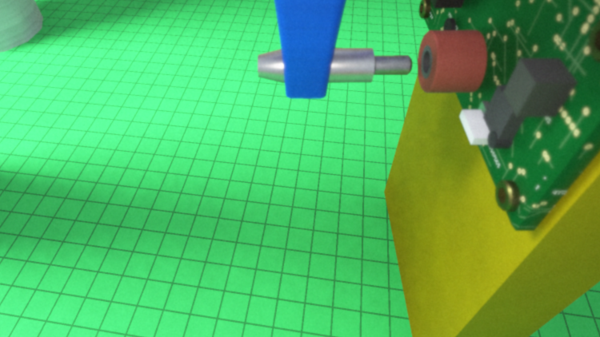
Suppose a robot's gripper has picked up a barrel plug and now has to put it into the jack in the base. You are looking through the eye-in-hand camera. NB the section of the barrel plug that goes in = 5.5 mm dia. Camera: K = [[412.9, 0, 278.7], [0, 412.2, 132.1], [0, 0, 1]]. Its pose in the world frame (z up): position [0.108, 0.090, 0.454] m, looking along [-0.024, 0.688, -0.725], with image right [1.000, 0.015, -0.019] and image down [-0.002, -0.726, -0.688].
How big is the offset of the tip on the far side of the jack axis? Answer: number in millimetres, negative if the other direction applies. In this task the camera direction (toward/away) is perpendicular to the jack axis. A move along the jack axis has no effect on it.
+6

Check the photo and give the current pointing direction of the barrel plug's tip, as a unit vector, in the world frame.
[1.00, 0.00, 0.00]

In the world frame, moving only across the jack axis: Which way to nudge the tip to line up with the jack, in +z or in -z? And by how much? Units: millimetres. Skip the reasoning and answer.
+z, 4 mm

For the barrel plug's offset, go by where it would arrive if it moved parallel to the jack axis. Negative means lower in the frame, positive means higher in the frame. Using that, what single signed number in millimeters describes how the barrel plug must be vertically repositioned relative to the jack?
+1 mm

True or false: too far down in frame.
True

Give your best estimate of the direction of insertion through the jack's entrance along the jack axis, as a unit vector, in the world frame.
[1.00, 0.00, 0.00]
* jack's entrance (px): (426, 62)
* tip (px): (410, 65)
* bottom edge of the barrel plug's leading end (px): (410, 71)
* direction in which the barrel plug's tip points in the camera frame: [1.00, 0.00, -0.02]
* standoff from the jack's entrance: 2 mm
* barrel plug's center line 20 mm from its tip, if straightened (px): (339, 65)
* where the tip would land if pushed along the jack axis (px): (419, 65)
